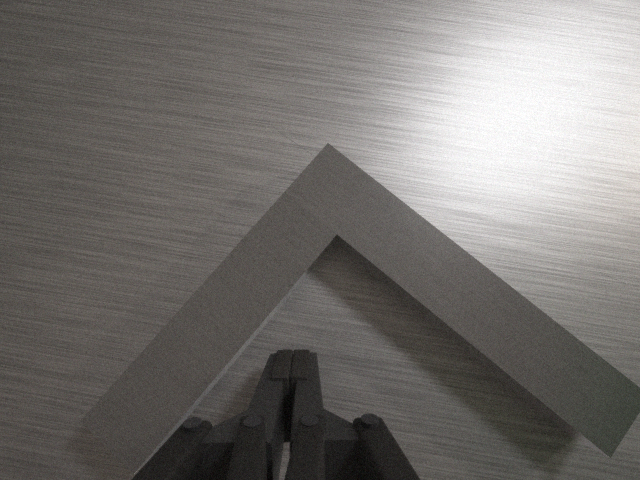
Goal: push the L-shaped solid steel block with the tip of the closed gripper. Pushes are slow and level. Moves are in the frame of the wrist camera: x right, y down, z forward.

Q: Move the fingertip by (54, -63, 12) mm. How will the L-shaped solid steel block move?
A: It slides along with almost no turn.

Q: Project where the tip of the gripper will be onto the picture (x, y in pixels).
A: (427, 213)
